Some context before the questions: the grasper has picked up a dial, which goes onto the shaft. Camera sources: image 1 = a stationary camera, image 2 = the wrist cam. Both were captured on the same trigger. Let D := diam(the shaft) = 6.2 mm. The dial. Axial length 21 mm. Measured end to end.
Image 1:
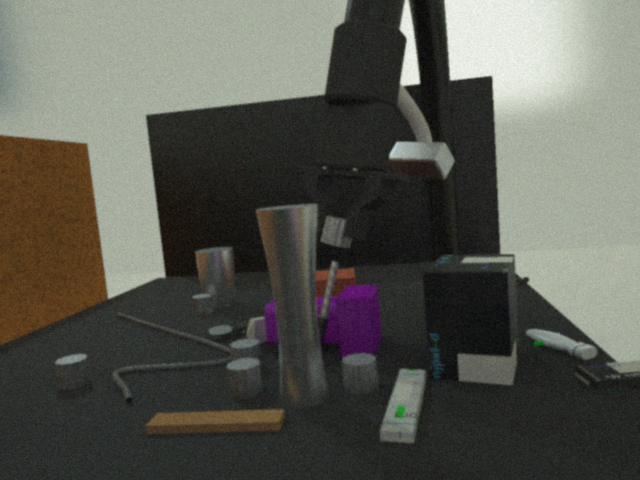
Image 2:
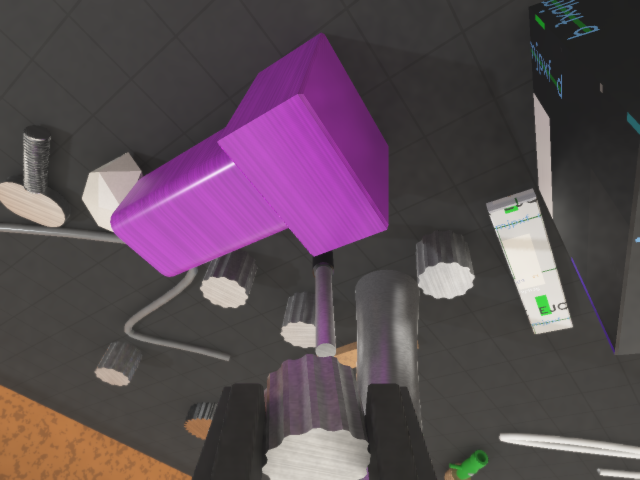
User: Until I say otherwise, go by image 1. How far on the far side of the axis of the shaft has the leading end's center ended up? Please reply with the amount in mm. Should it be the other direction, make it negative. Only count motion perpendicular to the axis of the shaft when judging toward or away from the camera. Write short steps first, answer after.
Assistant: Image 1: leading end at [335, 244], shaft at [335, 261]
Image 2: leading end at [311, 388], shaft at [325, 351]
Let g be the gap along the axis, d the offset away from image 1's camera, and s the offset to the right in image 1
s ≈ -3.3 mm
In image 1 it looks 14.4 mm out along the axis: 1.0 g + 0.04 d = 14.4
In image 2 it looks -4.3 mm across the axis (right is positive): -0.65 d + 0.76 s = -4.3
Solving: g = 14.3 mm, d = 2.8 mm
Final answer: 2.8
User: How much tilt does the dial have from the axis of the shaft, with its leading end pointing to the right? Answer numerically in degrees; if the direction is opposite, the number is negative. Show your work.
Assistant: Leading end at [335, 244]
20 mm back along its center line: [340, 220]
If it were straight, that would be at [340, 220]
The difference has a component of 0.5 px to the right
At about 1.21 px/mm, that's 0.5 / 1.21 = 0.4 mm
Its tail end leans asin(0.4 / 20) = 1° that way, so its leading end points to the left
Final answer: -1
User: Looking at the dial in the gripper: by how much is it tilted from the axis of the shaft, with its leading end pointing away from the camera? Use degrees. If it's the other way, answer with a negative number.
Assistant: 6
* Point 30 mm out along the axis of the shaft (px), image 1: [343, 226]
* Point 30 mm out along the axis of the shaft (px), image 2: [328, 438]
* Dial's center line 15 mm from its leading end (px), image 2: [315, 438]
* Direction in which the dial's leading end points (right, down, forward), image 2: [-0.09, -0.49, 0.87]
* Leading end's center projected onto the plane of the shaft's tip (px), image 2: [311, 352]
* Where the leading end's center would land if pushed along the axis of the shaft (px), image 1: [331, 260]
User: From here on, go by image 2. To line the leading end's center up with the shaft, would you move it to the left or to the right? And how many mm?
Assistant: 4.3 mm right
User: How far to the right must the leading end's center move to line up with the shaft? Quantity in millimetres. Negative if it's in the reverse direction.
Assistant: 4.3
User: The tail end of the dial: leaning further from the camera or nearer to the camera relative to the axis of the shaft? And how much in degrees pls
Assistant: 3° further
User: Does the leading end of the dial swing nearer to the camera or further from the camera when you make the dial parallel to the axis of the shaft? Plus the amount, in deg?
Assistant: 3° further
